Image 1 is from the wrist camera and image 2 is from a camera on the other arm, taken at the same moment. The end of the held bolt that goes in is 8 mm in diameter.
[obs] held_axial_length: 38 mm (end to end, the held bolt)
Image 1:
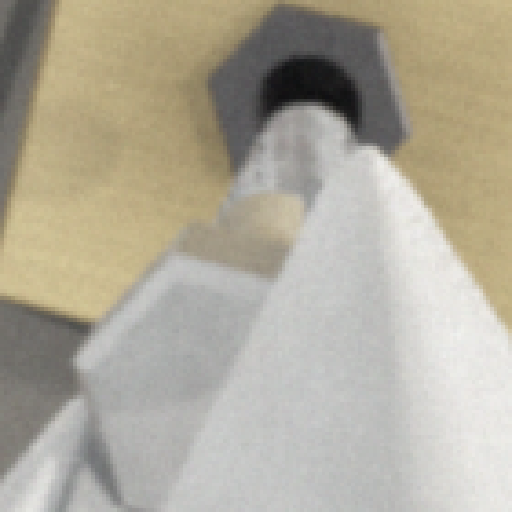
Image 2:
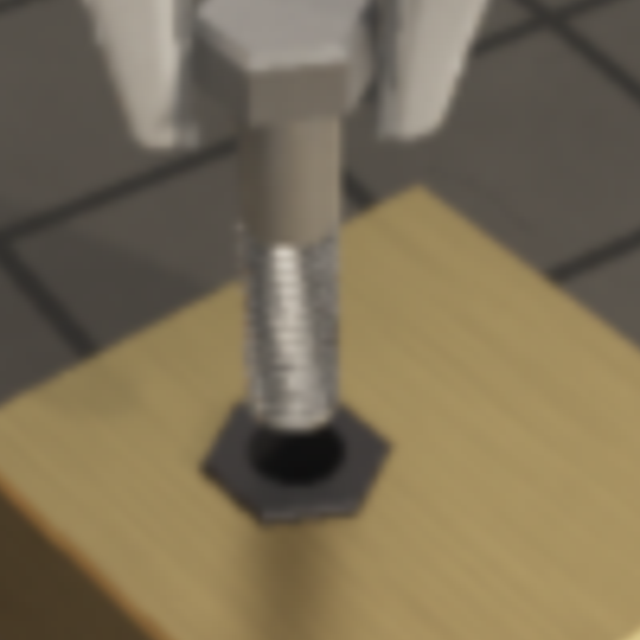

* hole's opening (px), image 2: [296, 450]
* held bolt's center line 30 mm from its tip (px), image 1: [241, 334]
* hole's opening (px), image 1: [308, 109]

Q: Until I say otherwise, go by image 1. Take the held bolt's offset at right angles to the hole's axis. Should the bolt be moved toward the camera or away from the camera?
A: toward the camera
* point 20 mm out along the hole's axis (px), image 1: [278, 194]

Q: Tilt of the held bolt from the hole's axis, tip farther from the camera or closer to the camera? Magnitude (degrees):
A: 0 deg
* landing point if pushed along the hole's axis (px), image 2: [292, 463]
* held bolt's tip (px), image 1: [306, 157]
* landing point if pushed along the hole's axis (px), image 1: [315, 127]

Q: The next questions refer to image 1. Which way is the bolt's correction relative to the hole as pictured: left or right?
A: Left
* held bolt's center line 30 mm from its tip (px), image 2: [286, 99]
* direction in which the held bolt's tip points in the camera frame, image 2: [0.01, 0.64, 0.77]
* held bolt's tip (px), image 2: [292, 398]

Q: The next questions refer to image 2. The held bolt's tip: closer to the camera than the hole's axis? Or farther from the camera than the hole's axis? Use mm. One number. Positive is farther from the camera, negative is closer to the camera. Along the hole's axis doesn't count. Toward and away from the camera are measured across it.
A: -1.5
